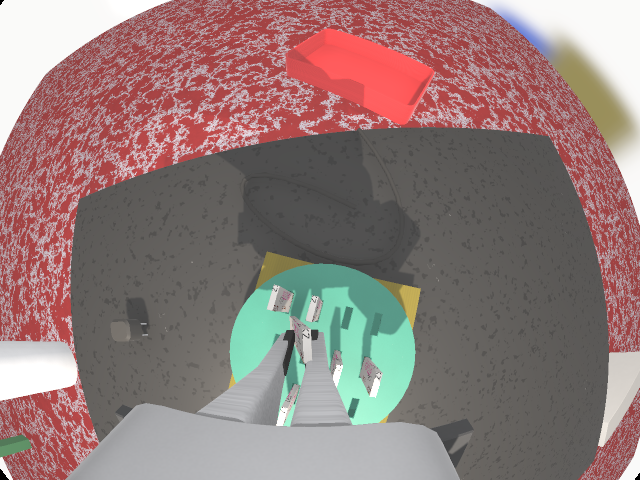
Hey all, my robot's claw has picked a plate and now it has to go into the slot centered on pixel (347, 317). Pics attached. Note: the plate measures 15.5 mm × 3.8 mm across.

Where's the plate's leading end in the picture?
(292, 325)
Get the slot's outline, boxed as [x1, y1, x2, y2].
[340, 306, 353, 329]
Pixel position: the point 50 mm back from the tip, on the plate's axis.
(299, 335)
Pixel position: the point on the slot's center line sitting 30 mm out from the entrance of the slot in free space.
(349, 318)
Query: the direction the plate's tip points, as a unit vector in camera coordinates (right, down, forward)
[-0.19, 0.25, 0.95]
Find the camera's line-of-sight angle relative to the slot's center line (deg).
3°
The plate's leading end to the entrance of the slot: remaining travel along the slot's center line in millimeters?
Unclear from nearly end-on: probably 0 to 14 mm. A look from the side would help.
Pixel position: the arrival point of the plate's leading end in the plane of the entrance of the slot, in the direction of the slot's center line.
(293, 325)
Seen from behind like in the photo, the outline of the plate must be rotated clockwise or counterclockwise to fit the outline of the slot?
clockwise
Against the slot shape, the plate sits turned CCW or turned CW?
CCW
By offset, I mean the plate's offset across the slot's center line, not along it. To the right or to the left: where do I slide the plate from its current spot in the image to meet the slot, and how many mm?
To the right, 41.6 mm
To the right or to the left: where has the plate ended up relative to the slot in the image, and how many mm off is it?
To the left, 41.6 mm
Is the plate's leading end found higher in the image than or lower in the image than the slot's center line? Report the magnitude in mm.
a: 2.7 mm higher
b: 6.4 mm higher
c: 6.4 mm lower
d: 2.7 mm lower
c
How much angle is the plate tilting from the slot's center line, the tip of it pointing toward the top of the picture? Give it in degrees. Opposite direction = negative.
4
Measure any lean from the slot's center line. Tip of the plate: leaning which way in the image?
Left
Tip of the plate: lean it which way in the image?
Right
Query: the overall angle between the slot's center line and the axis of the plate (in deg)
14°
